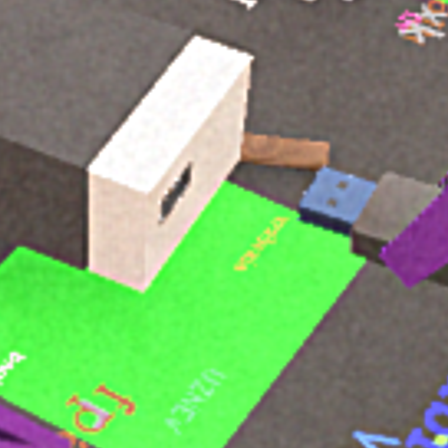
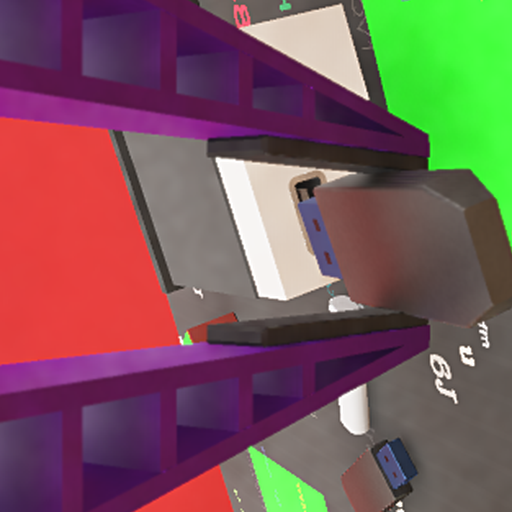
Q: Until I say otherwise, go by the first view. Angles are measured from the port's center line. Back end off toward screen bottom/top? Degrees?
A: Toward screen top, 2°

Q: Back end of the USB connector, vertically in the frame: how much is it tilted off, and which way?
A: 2°, up

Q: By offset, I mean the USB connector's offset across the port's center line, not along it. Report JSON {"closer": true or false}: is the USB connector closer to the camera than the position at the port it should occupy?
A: {"closer": true}

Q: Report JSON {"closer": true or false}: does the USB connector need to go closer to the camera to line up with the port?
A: {"closer": false}

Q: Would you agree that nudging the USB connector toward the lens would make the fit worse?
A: Yes

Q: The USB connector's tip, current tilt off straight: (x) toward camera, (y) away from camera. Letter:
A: y

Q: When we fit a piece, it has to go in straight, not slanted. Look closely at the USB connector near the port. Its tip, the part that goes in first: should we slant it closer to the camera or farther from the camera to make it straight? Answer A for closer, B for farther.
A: A

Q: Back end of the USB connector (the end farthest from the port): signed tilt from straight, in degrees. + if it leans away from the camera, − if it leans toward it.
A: -2°

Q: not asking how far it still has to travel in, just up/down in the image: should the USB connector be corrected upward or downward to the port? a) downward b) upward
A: a
